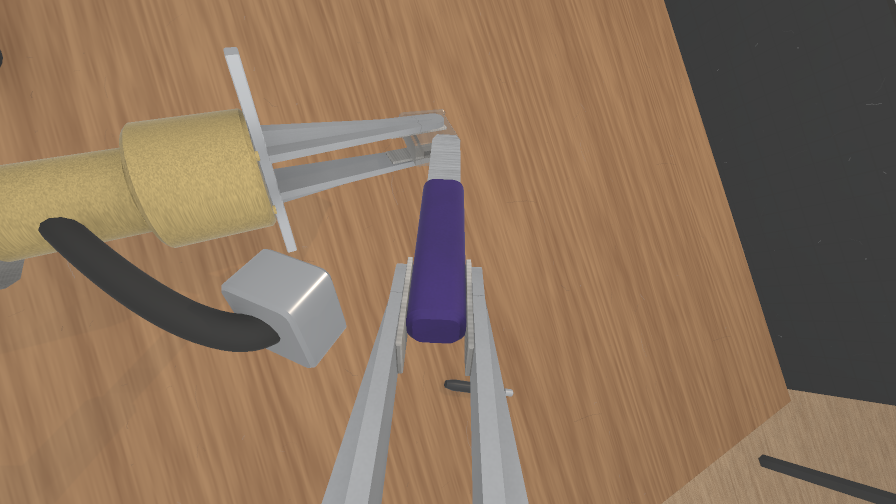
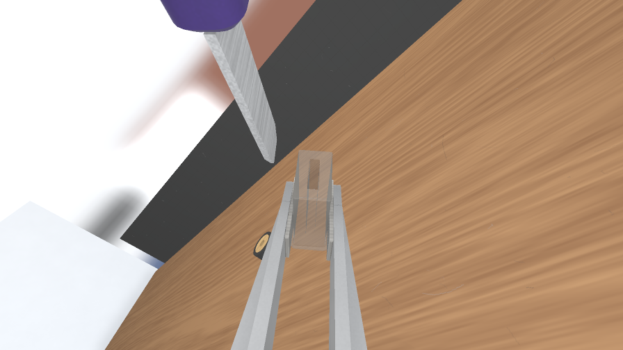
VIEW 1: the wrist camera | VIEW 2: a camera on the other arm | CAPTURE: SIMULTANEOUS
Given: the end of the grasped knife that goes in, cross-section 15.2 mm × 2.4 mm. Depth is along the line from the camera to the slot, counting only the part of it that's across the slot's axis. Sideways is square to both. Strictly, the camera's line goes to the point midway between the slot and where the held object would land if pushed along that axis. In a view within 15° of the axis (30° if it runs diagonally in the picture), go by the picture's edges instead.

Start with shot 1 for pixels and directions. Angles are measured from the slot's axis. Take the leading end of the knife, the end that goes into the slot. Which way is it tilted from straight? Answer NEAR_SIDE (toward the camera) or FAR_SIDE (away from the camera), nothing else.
FAR_SIDE

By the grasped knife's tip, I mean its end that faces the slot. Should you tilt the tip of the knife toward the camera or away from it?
toward

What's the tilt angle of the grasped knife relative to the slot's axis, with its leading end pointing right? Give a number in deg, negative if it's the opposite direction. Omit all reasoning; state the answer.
14

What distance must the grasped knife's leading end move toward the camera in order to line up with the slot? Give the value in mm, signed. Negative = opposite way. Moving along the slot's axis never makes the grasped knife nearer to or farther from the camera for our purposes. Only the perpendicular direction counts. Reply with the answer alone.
-13.9

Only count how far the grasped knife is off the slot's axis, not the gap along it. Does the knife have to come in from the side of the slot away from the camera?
No

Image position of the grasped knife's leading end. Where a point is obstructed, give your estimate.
[446, 135]

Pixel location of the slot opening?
[438, 153]

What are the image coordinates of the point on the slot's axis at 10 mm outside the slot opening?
[442, 162]

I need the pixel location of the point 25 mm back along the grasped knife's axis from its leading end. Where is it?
[445, 155]

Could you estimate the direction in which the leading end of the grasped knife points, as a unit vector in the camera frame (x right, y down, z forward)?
[0.02, -0.64, 0.77]

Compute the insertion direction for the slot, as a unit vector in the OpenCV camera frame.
[-0.29, -0.68, 0.67]

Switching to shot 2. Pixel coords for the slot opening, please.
[313, 173]

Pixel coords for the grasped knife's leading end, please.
[274, 151]

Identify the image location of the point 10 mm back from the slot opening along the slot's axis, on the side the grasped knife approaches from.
[314, 156]

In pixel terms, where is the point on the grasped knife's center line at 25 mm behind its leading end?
[259, 113]

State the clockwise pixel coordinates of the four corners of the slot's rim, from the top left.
[310, 158], [320, 159], [318, 189], [307, 188]

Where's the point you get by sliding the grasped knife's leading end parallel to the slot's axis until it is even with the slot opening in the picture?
[275, 167]

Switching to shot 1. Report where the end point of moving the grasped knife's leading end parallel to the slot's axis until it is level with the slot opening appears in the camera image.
[441, 127]

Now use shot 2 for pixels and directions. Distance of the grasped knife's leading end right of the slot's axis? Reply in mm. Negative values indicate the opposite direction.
-16.4

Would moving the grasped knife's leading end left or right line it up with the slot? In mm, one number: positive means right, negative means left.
16.4
